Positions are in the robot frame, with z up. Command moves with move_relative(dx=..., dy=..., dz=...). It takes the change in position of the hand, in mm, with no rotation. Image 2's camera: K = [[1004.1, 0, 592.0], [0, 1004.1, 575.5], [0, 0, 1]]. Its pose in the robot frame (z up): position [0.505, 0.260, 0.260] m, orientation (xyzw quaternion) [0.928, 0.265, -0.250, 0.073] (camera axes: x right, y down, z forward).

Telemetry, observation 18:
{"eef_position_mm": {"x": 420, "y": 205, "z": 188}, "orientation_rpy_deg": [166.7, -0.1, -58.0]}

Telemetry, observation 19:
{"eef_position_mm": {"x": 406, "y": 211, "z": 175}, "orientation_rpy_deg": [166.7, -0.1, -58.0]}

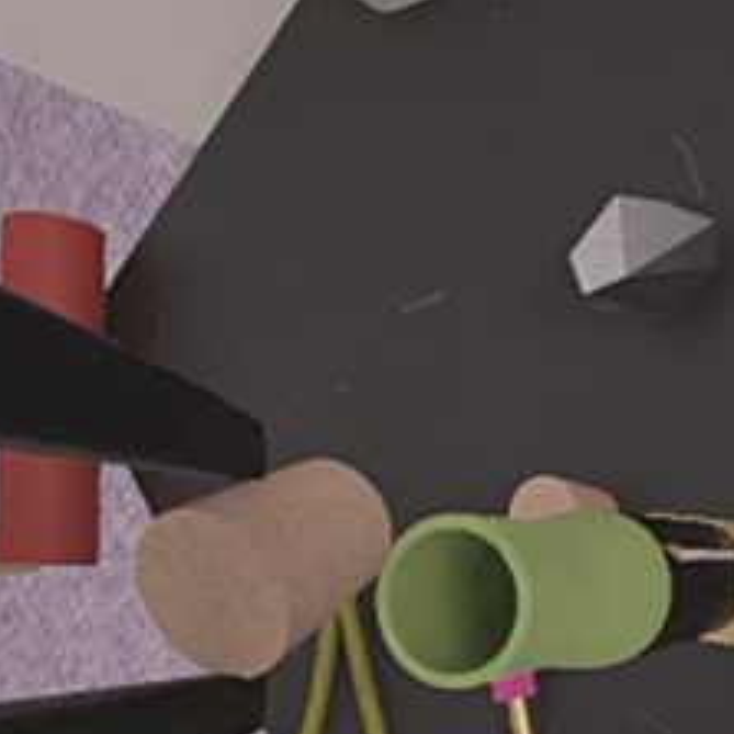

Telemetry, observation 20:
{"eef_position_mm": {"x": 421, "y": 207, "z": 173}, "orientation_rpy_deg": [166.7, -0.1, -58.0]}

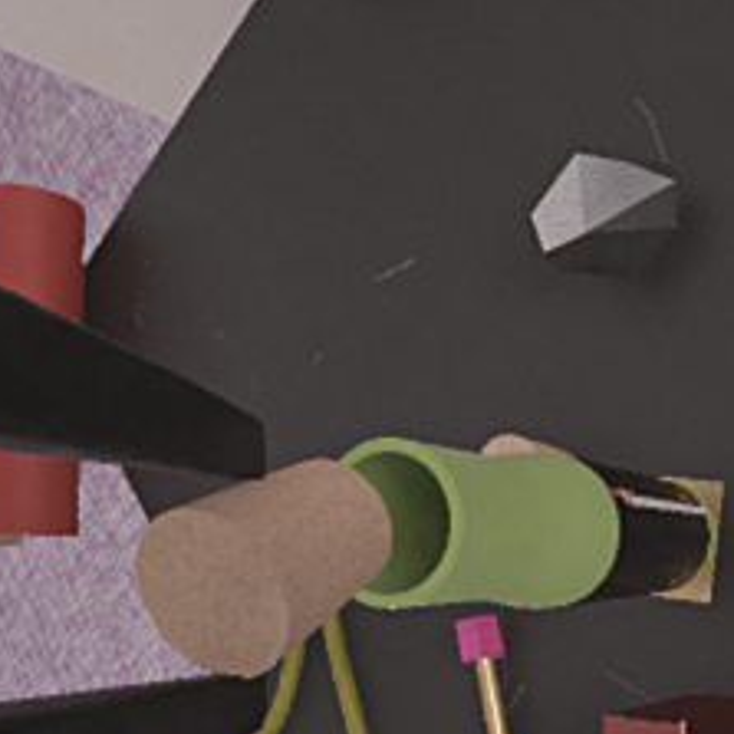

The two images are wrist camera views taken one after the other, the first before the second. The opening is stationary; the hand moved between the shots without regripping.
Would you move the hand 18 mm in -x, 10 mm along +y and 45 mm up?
move_relative(dx=-18, dy=10, dz=45)
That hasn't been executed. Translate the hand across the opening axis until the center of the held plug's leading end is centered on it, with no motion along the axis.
move_relative(dx=3, dy=2, dz=-1)
